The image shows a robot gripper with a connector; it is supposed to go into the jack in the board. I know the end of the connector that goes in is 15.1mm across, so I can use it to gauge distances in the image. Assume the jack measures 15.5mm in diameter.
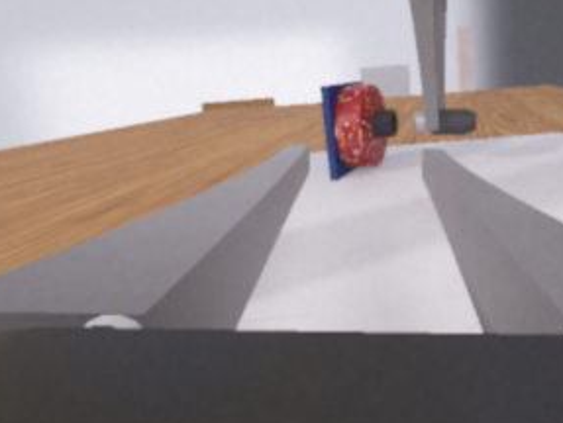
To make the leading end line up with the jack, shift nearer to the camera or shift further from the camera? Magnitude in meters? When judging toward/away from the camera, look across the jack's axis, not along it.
Hard to tell from this view: somewhere between 0.0050 m nearer and 0.0170 m further. I'd look again from closer, or from another side.
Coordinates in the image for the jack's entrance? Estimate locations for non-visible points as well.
(394, 122)
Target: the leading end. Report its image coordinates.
(415, 122)
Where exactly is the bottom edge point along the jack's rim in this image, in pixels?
(394, 133)
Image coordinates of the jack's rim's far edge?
(397, 122)
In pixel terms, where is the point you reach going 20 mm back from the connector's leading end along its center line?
(441, 121)
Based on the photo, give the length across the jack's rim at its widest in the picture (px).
21
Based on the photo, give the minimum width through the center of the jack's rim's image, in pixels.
6
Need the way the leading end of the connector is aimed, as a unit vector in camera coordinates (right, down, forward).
[-0.95, -0.02, 0.32]
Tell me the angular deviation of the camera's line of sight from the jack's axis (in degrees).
73
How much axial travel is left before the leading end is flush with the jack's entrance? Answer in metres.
0.0161 m
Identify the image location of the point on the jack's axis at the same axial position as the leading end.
(415, 122)
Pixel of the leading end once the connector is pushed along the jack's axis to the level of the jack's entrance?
(394, 123)
